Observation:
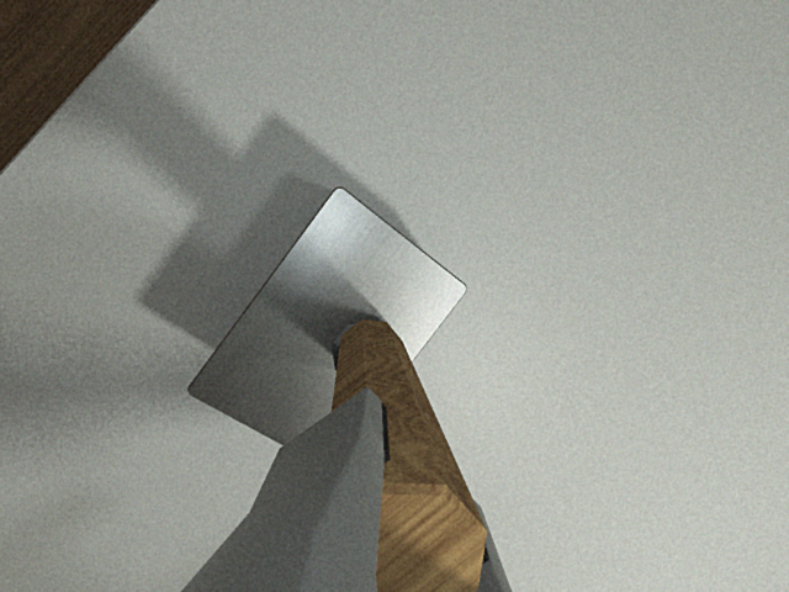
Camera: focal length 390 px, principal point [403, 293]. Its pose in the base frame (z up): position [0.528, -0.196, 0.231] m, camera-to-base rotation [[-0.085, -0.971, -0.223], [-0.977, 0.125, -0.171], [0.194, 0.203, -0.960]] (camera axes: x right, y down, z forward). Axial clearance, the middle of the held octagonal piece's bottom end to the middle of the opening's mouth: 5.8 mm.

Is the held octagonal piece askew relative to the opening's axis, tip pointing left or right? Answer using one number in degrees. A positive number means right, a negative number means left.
3
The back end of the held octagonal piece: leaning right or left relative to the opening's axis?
left
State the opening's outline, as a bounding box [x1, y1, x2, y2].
[331, 321, 395, 382]
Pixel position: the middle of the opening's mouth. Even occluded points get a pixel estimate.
[363, 352]
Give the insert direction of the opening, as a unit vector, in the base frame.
[0.00, 0.00, -1.00]
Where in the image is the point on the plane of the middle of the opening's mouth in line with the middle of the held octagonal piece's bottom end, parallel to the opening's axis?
[369, 345]
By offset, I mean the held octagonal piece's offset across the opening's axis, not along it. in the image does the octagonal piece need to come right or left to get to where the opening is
left
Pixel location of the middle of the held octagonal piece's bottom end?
[370, 349]
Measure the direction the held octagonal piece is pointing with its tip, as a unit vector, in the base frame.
[-0.06, -0.07, -1.00]
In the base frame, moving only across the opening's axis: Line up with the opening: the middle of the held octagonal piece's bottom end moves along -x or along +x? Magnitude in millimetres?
-x, 3 mm
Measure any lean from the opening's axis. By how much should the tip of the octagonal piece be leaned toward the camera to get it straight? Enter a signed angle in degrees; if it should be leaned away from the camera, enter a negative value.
4°
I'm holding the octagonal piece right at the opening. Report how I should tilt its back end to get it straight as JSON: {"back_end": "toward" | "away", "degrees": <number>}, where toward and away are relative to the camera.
{"back_end": "away", "degrees": 4}
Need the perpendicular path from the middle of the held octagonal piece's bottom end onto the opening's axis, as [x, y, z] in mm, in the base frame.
[-3.0, 2.8, 0.0]
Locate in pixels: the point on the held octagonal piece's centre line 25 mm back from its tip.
[373, 368]
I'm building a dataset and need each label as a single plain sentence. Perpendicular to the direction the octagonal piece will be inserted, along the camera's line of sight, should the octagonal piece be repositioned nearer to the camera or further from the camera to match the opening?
It should be repositioned further from the camera.
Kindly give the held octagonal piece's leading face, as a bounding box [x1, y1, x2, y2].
[341, 321, 399, 376]
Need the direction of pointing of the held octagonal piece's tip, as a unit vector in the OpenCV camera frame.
[-0.12, -0.15, 0.98]
